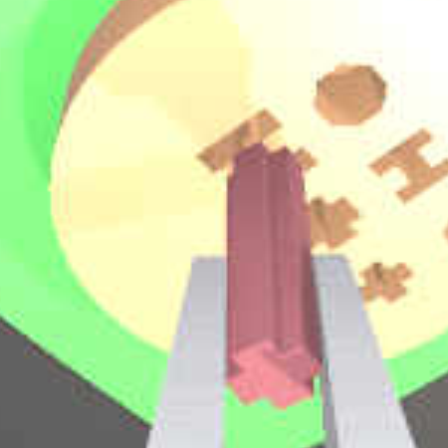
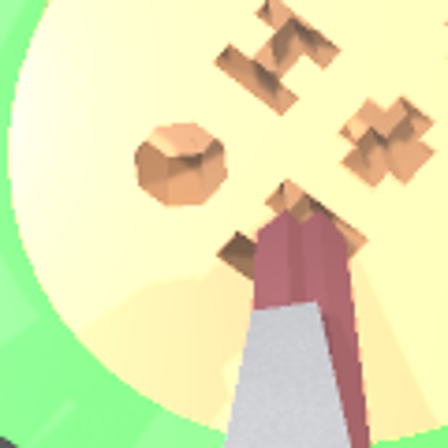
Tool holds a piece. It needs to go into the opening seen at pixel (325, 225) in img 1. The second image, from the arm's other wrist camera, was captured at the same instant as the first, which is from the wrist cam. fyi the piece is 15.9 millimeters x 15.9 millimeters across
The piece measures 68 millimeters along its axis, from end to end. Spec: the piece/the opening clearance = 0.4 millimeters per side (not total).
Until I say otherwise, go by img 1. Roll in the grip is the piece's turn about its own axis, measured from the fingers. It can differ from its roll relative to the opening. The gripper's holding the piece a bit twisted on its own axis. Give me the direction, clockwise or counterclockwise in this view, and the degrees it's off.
Counterclockwise, 32°
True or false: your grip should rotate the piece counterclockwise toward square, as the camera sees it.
False
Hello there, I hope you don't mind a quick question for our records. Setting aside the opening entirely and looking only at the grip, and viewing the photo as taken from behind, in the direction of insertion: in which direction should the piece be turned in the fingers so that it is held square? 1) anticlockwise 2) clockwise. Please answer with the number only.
2
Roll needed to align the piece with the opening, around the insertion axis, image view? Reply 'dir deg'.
ccw 8
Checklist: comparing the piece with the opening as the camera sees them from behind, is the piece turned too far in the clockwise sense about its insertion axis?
Yes
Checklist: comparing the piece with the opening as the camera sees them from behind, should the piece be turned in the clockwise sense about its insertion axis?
No
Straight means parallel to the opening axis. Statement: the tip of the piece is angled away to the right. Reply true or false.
true
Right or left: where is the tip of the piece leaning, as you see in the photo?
right
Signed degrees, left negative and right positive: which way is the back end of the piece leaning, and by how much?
-2°
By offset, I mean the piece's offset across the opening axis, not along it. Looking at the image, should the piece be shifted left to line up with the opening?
No
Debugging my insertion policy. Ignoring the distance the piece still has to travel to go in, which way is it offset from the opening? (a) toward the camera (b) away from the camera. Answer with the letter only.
a
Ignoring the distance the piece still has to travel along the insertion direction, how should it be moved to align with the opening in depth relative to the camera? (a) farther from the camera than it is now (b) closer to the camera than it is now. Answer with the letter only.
a
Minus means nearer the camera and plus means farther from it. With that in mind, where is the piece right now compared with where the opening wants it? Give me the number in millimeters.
-22 mm
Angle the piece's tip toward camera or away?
toward
